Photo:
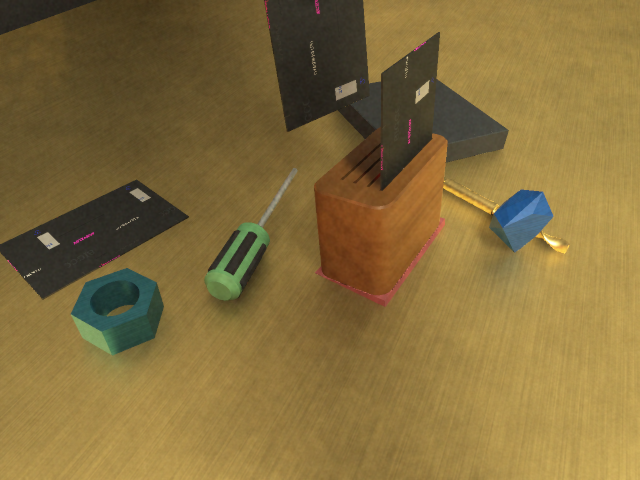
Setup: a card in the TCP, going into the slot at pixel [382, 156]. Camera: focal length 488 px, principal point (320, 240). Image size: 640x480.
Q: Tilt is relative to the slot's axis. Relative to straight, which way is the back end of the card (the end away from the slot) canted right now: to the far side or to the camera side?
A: Far side
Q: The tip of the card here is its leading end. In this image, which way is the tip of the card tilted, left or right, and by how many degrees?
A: Right, 3 degrees
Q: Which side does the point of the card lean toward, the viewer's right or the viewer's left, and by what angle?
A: The viewer's right, 3°
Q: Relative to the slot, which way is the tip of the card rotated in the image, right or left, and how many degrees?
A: Right, 3 degrees
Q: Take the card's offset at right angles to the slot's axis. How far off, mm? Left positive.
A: 25 mm
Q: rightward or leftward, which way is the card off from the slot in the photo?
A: leftward
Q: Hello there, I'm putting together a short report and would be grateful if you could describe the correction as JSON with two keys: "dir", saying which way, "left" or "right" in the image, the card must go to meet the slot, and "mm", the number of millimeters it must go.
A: {"dir": "right", "mm": 25}
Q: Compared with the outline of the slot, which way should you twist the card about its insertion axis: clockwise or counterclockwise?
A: Twist it counterclockwise.
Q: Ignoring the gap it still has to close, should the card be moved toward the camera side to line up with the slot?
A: Yes
